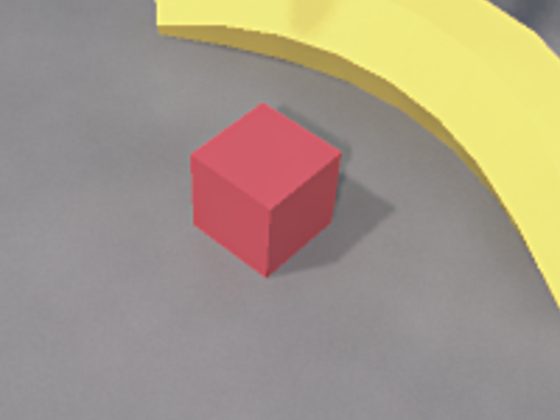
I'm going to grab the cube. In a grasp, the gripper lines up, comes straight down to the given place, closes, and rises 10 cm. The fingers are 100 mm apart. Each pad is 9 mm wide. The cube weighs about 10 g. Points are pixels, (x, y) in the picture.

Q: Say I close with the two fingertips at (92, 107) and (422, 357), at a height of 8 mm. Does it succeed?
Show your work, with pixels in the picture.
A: Way in: clear.
The fingers overlap it by 14 mm from their tips.
Width at the pads: 22 mm
Once gripped, the pads press on it head-on.
Weight: about 10 g
Center of mass: (264, 190), 9 mm horizontally from the middle of where it's gripped
The pads can hold that.
Answer: Yes
